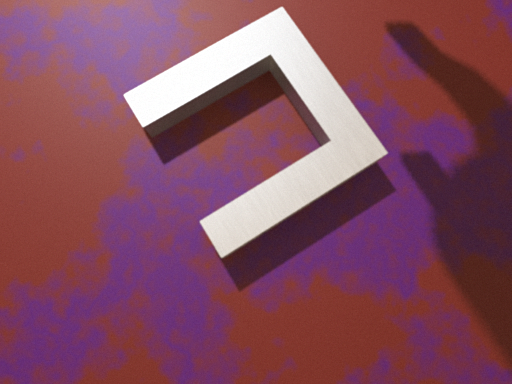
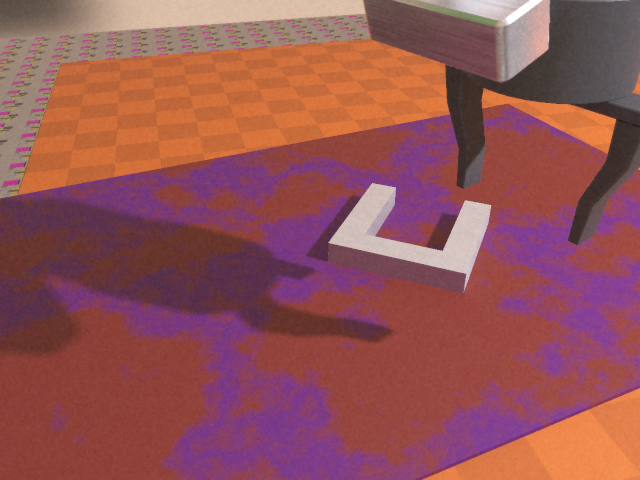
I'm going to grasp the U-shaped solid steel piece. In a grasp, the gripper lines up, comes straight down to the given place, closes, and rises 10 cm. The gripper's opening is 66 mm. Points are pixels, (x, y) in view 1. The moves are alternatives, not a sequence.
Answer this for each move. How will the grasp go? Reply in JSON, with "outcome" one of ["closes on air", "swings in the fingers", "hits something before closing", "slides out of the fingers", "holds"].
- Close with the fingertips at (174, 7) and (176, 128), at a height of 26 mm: {"outcome": "closes on air"}
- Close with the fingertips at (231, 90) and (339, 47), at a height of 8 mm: {"outcome": "hits something before closing"}
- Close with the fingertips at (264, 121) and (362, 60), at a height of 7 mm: {"outcome": "holds"}
